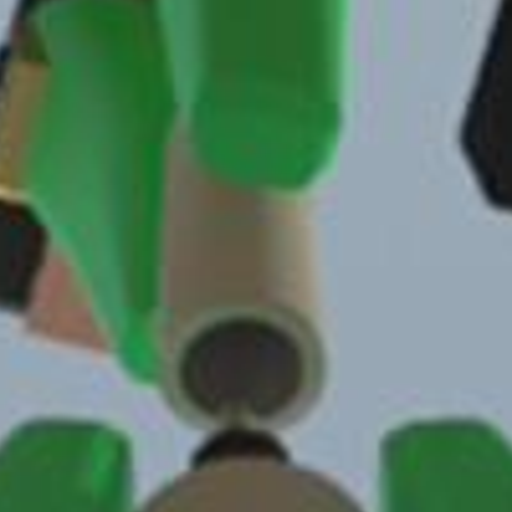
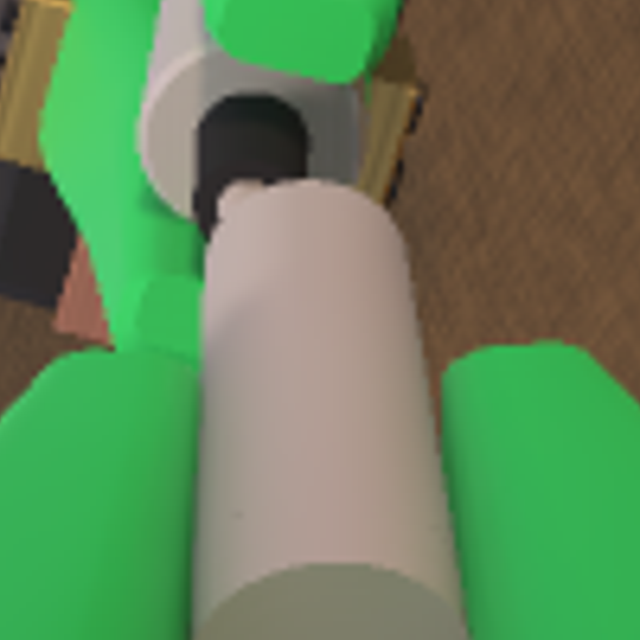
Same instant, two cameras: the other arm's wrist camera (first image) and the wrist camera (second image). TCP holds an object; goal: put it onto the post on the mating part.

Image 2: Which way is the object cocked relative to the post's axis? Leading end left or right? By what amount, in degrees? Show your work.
Leading end at (306, 267)
30 mm back along its center line: (323, 541)
If it were straight, that would be at (305, 550)
The difference has a component of 17.7 px right
At about 22.32 px/mm, that's 17.7 / 22.32 = 0.8 mm
Its rear end leans asin(0.8 / 30) = 2° that way, so its leading end points left
=> 2 deg left
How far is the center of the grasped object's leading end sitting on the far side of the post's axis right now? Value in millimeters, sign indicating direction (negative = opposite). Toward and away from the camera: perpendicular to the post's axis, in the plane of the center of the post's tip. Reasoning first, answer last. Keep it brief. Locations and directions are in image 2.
Image 2: leading end at (306, 267), post at (245, 257)
Image 1: leading end at (241, 372), post at (236, 418)
Let g be the gap along the axis, d the offset away from image 2's camera, and s the offset to the right in image 2
s ≈ 3.5 mm
In image 2 it looks 0.4 mm out along the axis: 0.45 g + 0.89 d - 0.03 s = 0.4
In image 1 it looks 0.6 mm across the axis (right is positive): -0.95 d + 0.3 s = 0.6
Solving: g = 0.2 mm, d = 0.5 mm
=> 0.5
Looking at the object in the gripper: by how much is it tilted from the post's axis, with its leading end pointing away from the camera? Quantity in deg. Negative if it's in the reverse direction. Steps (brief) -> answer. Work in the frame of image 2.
If it were straight, the object would be seen about 27° from end-on
It's seen about 26° from end-on
Its rear end leans 27 - 26 = 1° closer to the camera, so its leading end points farther from the camera
=> 1
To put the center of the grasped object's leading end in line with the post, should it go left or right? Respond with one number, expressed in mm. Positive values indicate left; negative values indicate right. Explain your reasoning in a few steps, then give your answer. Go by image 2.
Leading end at (306, 267), post at (245, 257)
Gap along the axis ≈ 0.3 mm
Pushed straight on, it lands at (306, 265)
Its miss has a component of 60.9 px right
Scale that way ≈ 17.5 px/mm
Offset = 60.9 / 17.5 = 3.5 mm
=> 3.5
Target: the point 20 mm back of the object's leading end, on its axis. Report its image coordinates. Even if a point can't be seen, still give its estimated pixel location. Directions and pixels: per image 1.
(236, 247)
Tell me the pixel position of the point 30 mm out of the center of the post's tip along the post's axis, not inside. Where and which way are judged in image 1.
(221, 242)
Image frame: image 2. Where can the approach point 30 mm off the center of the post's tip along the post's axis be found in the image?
(228, 537)
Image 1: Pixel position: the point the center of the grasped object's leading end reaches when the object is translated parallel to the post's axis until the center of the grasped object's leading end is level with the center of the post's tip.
(242, 374)
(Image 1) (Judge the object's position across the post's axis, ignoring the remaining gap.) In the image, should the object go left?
Yes
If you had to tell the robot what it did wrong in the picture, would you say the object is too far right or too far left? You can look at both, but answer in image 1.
I'd say it's too far right.
